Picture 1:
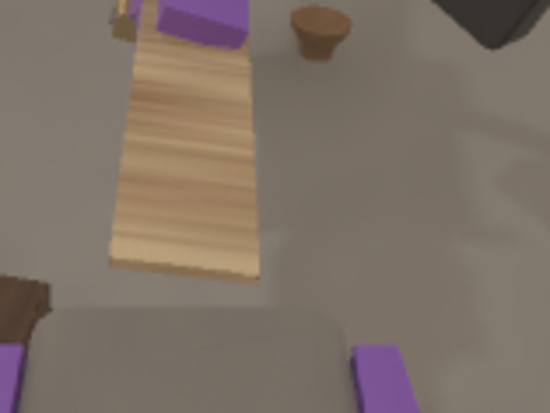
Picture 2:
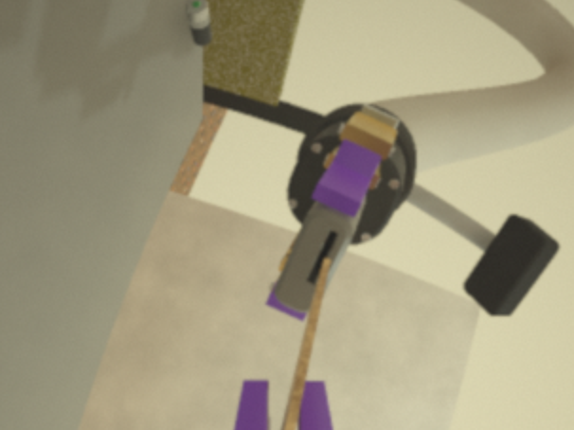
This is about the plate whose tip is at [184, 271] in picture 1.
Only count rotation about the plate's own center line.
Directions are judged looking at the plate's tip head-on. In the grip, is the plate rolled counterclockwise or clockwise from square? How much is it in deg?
counterclockwise, 12°
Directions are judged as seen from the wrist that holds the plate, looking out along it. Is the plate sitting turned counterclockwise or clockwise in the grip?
clockwise
